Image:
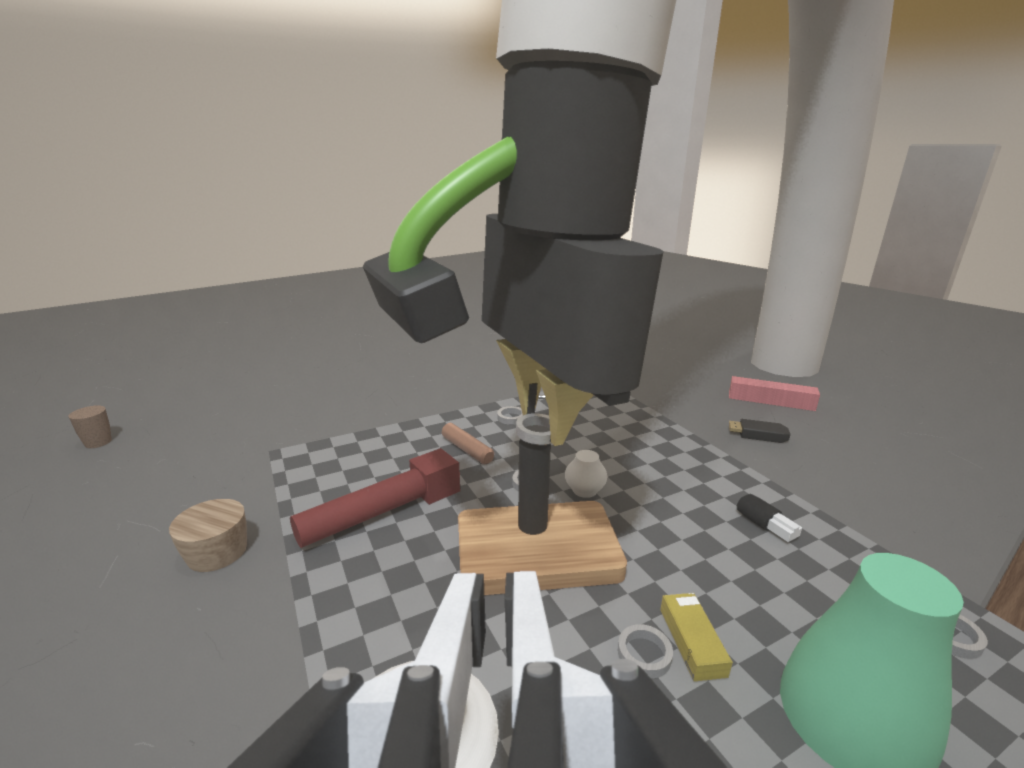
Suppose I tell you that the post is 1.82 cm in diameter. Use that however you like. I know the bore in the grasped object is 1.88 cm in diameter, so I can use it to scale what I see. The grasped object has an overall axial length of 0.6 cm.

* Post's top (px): (534, 442)
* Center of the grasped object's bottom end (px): (537, 433)
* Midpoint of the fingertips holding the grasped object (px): (541, 430)
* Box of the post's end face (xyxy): [519, 434, 550, 450]
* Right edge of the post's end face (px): (550, 442)
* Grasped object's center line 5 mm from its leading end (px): (538, 425)
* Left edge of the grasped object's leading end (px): (515, 431)
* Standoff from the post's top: 5 mm
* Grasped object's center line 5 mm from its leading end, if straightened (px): (538, 425)
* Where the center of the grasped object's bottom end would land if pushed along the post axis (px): (537, 441)
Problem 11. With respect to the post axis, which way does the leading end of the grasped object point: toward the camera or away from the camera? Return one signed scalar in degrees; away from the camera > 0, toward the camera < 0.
0
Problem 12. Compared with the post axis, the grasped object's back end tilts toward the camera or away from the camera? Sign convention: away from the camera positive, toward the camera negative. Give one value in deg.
0
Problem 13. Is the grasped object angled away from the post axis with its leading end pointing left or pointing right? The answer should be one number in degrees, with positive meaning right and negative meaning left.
-4
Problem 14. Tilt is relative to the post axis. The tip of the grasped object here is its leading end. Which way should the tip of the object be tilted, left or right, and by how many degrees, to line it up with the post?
Right, 4 degrees
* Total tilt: 4°
